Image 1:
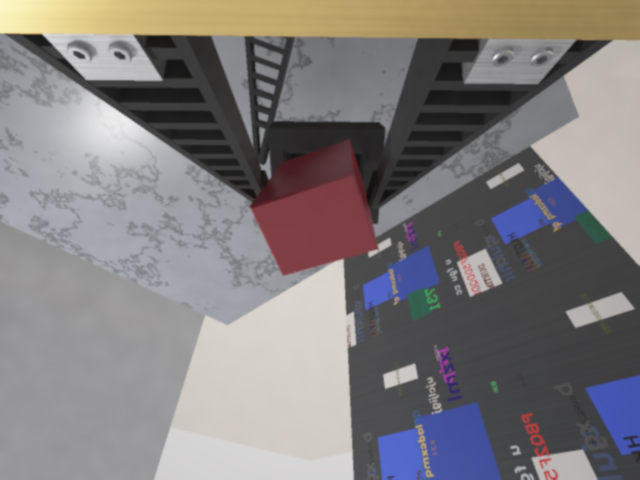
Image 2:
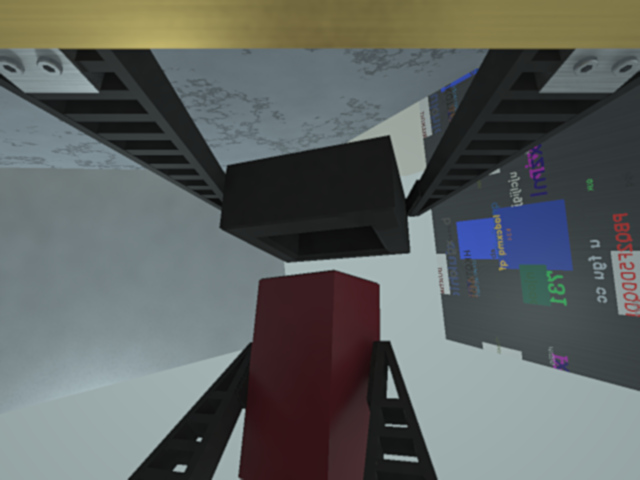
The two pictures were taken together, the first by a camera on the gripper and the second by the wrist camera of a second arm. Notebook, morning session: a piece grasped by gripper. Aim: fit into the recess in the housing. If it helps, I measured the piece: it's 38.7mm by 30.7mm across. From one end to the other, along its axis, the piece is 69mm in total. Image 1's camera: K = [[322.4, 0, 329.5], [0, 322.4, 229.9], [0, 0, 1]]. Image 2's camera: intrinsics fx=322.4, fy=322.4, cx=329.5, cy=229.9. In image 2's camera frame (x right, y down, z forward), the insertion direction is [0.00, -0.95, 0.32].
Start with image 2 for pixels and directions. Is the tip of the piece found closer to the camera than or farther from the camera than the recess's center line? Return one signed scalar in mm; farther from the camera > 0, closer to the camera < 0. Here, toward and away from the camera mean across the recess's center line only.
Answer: -9
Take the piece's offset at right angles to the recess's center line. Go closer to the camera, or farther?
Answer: Farther.
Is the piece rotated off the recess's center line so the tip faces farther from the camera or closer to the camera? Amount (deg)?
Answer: 0 degrees
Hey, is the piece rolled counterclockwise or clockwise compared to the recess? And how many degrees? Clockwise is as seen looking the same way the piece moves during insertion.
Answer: counterclockwise, 20 degrees
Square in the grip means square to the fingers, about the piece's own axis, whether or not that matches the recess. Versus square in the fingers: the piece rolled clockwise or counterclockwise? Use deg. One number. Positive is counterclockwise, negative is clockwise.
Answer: +20
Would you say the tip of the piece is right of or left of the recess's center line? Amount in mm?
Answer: left, 4 mm
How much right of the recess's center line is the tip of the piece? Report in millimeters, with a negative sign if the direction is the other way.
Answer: -4
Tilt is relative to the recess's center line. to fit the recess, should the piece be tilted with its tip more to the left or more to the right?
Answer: left
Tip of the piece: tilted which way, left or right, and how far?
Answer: 2° to the right
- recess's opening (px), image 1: (325, 185)
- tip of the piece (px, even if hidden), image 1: (324, 177)
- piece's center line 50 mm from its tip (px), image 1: (318, 210)
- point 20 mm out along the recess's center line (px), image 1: (325, 196)
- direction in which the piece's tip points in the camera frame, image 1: [0.03, -0.42, 0.91]
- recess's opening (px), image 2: (328, 245)
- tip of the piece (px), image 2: (319, 280)
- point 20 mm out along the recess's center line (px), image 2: (327, 290)
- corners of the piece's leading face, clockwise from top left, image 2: (261, 278), (334, 269), (377, 282), (308, 288)
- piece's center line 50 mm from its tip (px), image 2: (313, 419)
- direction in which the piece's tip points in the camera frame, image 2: [0.04, -0.95, 0.32]
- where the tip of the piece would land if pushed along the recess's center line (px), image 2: (319, 239)
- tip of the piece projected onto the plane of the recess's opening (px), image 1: (325, 169)
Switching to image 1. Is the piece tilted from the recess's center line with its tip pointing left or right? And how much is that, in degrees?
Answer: right, 2 degrees
